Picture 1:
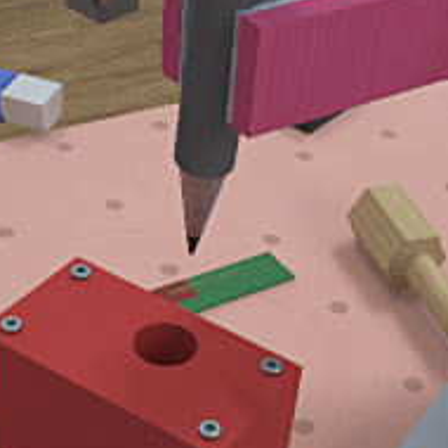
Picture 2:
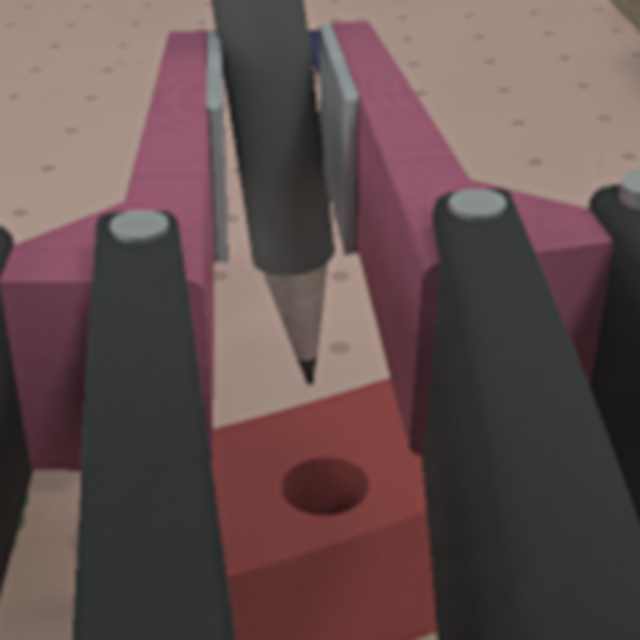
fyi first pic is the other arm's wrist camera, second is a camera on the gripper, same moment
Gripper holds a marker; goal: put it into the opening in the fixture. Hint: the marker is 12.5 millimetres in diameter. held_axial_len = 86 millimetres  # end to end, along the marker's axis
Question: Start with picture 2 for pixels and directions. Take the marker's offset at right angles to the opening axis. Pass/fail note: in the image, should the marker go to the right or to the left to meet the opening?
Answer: To the right
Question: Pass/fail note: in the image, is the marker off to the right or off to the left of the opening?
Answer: Off to the left
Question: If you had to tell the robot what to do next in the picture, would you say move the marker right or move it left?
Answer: I'd say move it right.
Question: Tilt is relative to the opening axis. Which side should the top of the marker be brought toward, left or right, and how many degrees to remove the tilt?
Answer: Right, 6°
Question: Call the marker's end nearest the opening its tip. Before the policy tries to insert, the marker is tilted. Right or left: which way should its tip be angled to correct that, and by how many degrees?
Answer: Left, 6 degrees
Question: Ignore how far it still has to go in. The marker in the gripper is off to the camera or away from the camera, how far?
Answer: To the camera, 3.6 mm.
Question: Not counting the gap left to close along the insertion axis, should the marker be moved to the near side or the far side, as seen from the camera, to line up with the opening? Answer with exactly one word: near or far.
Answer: far
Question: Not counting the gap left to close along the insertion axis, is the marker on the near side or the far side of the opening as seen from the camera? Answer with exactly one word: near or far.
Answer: near
